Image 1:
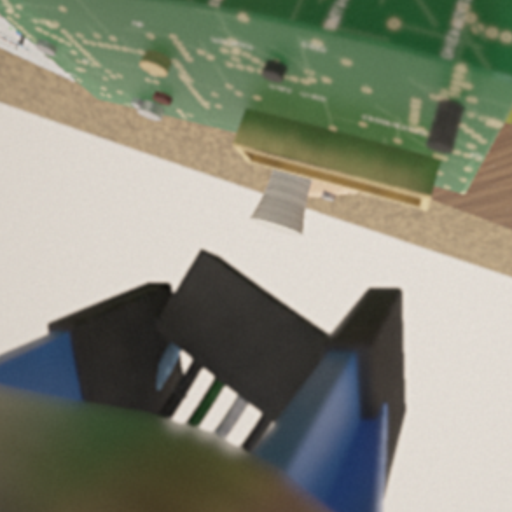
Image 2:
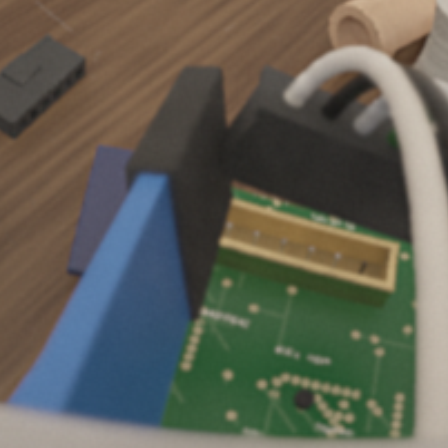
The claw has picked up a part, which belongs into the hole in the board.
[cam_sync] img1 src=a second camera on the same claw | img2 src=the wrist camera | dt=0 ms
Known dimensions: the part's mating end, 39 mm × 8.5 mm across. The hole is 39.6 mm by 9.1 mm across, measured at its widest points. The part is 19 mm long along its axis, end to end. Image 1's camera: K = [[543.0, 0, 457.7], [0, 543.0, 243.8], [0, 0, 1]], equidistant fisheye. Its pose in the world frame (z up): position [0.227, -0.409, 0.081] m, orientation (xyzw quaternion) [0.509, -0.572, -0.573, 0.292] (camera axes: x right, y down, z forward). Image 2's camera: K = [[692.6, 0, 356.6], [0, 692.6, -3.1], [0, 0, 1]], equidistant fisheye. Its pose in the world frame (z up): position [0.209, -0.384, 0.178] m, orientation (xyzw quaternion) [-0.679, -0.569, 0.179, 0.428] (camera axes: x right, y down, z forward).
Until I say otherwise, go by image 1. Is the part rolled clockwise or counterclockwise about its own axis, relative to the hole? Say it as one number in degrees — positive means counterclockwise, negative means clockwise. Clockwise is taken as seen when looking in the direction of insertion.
8

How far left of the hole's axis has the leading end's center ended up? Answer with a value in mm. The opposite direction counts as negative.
2

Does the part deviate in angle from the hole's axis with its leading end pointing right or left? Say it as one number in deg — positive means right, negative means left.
17

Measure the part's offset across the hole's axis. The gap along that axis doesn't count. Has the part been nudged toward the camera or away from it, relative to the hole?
Toward it

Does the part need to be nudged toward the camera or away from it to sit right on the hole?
Away from it

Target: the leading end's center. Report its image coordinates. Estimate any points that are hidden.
(283,304)

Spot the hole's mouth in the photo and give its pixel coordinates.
(331,178)

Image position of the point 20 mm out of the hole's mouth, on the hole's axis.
(303,269)

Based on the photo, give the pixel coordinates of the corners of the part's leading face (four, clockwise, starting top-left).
(200,247), (219,254), (371,361), (363,361)

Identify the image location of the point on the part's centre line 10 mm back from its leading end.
(256,347)

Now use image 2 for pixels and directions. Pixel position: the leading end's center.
(320,194)

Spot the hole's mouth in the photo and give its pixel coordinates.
(298,241)

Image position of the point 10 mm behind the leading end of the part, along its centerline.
(350,164)

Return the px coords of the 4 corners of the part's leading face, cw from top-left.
(221,136), (411,209), (413,246), (213,174)

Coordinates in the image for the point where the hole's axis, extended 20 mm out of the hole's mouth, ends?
(318,185)

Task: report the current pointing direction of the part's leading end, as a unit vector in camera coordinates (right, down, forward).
[-0.52, 0.68, 0.51]

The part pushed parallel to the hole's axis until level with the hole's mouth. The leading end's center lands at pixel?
(292,273)

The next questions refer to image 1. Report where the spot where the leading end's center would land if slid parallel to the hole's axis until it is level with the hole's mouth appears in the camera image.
(325,166)
